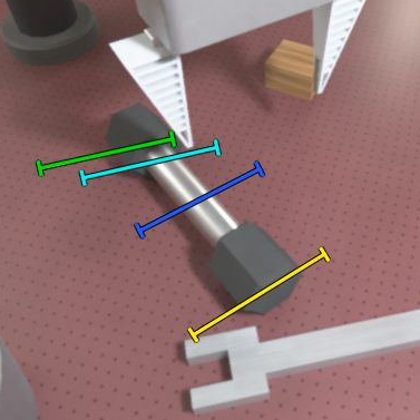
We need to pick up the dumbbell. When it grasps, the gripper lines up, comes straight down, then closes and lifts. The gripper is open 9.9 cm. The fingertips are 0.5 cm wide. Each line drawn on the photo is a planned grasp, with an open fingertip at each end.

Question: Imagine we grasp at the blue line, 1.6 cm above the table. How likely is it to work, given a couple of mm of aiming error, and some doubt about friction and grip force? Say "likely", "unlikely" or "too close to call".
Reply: likely
